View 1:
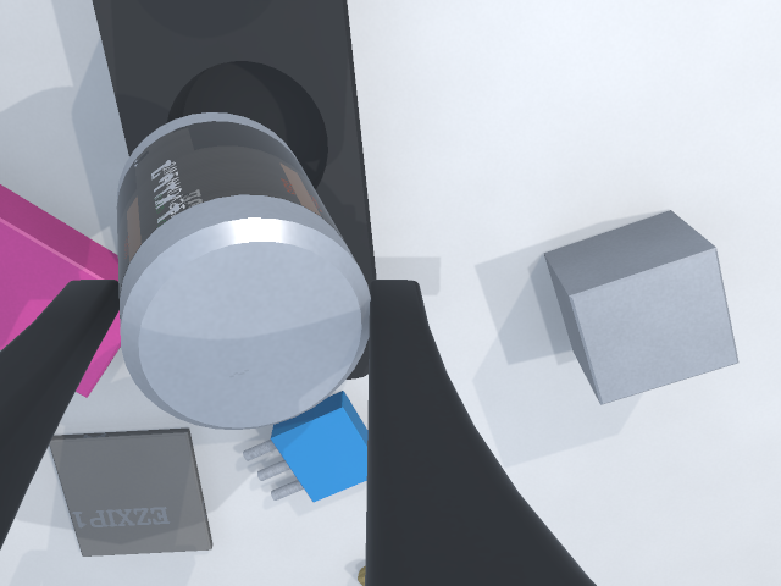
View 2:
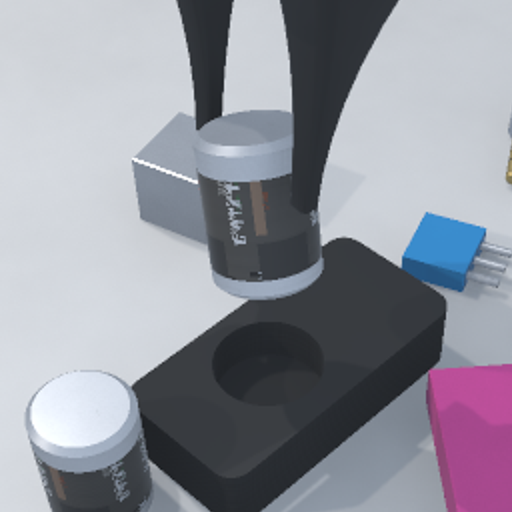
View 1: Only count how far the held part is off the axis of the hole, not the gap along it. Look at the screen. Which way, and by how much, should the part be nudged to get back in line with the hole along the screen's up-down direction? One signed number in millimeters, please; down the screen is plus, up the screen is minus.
-1 mm
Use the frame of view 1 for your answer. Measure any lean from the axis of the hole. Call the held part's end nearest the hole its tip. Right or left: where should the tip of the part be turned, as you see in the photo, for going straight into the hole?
right
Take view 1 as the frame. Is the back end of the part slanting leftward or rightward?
It slants rightward.
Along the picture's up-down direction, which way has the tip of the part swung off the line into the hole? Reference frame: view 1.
Upward
